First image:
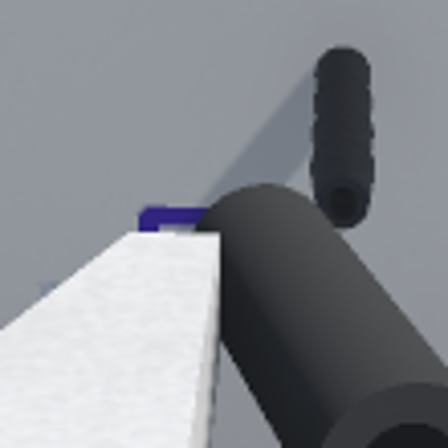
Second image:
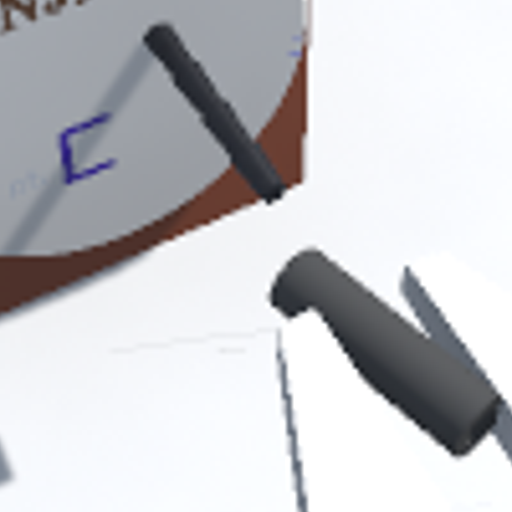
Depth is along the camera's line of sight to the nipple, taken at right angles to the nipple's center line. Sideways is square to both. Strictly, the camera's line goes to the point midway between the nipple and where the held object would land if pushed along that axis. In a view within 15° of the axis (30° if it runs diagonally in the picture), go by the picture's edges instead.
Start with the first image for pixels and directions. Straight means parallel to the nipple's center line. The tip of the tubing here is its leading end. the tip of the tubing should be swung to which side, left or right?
right

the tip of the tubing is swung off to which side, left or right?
left

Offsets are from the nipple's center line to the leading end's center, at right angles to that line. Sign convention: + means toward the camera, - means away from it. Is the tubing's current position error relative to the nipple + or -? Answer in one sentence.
The error is +.

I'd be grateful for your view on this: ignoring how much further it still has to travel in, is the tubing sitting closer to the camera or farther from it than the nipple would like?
closer

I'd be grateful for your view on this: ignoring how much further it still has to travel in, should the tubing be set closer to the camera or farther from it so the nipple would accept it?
farther

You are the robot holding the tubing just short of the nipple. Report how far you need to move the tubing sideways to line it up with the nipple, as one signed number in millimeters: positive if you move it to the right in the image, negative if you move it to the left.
+4.4 mm
